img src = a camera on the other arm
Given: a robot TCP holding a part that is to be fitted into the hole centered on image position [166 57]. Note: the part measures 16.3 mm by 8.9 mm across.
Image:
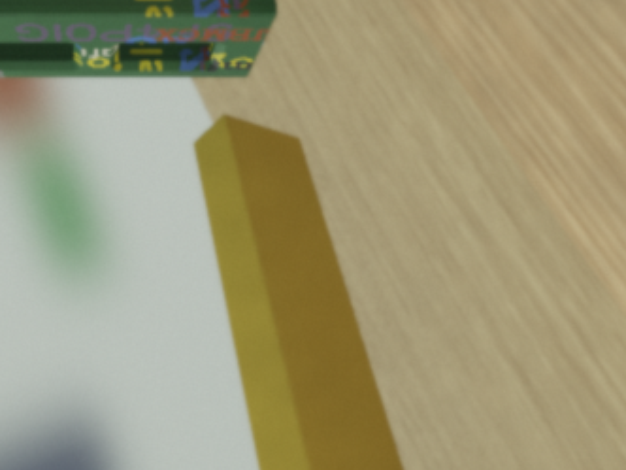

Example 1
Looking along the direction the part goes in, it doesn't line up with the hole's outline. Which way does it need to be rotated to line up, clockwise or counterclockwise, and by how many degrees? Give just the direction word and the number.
counterclockwise 31

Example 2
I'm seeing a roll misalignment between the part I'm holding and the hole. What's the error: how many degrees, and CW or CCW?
31° CW

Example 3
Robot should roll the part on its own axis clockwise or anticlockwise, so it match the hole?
anticlockwise

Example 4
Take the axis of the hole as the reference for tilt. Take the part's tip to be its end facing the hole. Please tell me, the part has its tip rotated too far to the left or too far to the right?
Too far to the left.

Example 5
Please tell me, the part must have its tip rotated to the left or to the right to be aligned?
To the right.

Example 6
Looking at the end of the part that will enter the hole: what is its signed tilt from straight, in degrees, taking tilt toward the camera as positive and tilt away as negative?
-18°

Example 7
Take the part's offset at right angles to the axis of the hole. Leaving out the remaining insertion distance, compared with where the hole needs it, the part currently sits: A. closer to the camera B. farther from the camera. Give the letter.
A

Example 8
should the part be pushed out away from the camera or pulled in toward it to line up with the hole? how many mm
pushed out away from the camera, 2.0 mm

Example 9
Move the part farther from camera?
Yes

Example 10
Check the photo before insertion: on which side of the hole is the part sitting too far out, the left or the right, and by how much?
The right, 12.9 mm
